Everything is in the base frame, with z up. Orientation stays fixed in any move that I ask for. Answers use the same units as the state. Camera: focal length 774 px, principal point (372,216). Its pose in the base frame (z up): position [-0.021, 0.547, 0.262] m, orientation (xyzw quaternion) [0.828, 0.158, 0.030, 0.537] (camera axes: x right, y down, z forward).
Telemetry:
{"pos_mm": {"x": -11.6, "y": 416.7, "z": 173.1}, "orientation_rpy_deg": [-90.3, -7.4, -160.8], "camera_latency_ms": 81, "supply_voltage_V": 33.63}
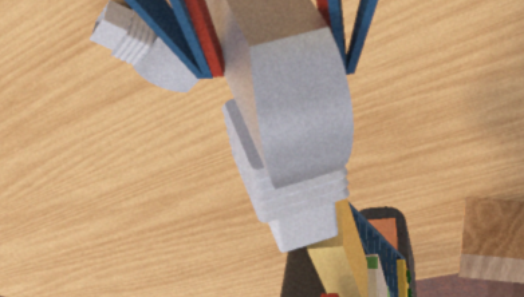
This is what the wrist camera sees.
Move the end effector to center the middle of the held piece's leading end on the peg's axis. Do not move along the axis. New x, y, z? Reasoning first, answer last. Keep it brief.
Now at {"x": -11.6, "y": 416.7, "z": 173.1}
Move by {"x": 4.8, "y": 2.0, "z": -3.8}
x: -11.6 + 4.8 = -6.8
y: 416.7 + 2.0 = 418.7
z: 173.1 - 3.8 = 169.3
Answer: {"x": -6.8, "y": 418.7, "z": 169.3}
